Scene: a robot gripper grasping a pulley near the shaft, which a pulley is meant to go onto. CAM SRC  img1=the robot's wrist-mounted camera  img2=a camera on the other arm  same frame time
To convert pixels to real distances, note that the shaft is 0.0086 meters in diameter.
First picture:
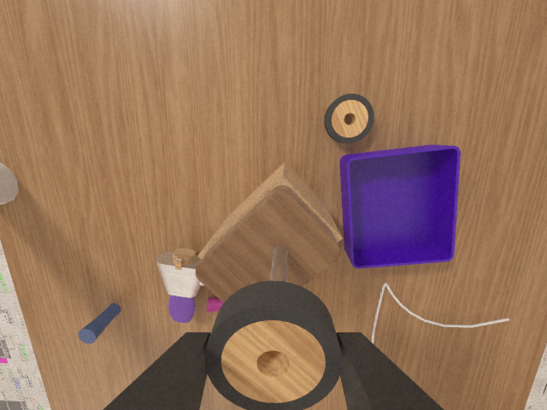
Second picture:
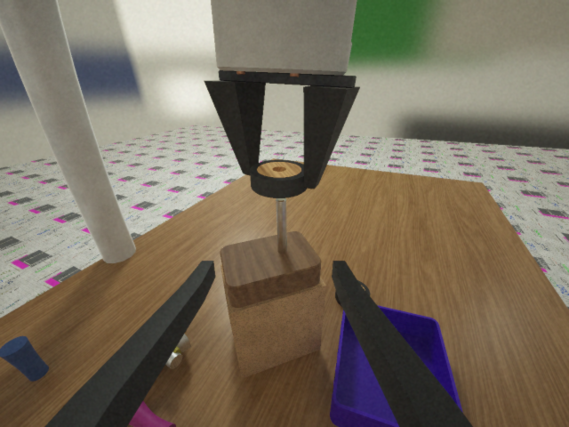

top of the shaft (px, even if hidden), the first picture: (276, 307)
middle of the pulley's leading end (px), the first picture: (274, 331)
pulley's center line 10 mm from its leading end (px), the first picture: (273, 353)
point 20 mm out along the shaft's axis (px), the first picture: (273, 345)
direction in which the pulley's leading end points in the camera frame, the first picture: [0.02, -0.27, 0.96]
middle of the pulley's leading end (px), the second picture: (279, 185)
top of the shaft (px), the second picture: (281, 198)
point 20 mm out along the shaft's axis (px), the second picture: (280, 175)
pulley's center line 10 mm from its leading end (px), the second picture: (279, 174)
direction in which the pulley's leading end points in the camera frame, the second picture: [-0.01, 0.86, 0.51]
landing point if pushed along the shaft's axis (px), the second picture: (279, 199)
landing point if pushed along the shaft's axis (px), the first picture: (275, 310)
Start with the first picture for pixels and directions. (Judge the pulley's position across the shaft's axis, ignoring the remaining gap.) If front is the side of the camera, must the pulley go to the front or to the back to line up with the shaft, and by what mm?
To the front, 2 mm.
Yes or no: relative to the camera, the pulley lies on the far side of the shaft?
Yes
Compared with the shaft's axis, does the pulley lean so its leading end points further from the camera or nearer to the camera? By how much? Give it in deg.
nearer, 0.6°
